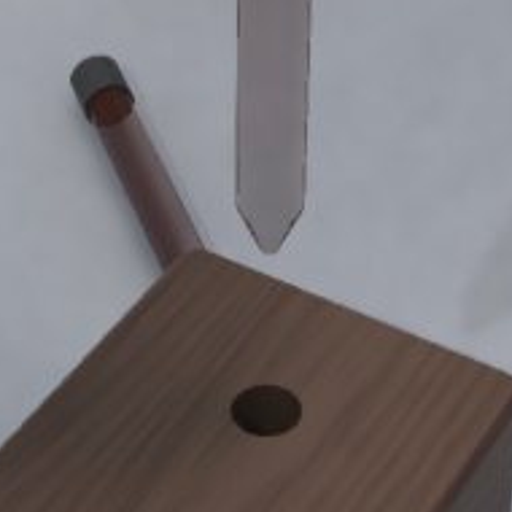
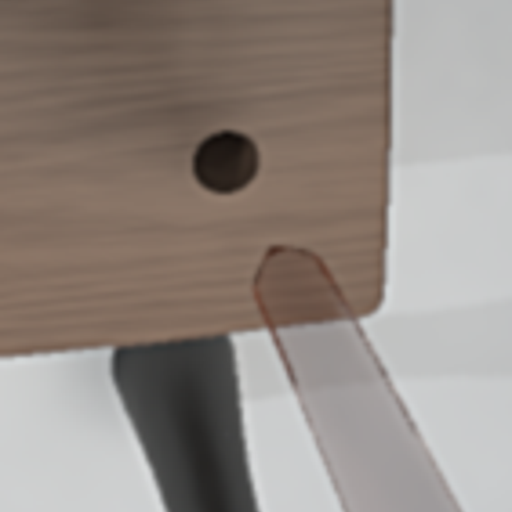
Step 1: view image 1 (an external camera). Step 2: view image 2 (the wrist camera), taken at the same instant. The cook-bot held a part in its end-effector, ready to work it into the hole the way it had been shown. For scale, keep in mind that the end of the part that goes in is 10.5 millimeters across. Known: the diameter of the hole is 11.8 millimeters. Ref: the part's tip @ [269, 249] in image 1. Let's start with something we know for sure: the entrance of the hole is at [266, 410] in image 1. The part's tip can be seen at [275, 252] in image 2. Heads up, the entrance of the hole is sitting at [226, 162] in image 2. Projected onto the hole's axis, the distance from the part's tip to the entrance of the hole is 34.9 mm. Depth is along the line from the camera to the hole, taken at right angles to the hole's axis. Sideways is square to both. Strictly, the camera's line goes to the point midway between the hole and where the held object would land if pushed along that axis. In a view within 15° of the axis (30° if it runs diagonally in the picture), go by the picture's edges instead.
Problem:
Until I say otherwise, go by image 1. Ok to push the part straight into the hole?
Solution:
Yes. It's lined up and straight, so push it straight in.
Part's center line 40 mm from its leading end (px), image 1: [273, 39]
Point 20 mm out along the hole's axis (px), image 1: [268, 321]
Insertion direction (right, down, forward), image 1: [-0.03, 0.78, 0.62]
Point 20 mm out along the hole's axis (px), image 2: [251, 211]
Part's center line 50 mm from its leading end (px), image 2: [382, 470]
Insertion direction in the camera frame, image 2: [-0.03, -0.44, 0.90]
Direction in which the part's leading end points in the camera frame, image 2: [-0.03, -0.44, 0.90]
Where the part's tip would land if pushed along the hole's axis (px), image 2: [227, 161]
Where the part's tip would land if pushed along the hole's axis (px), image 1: [265, 408]
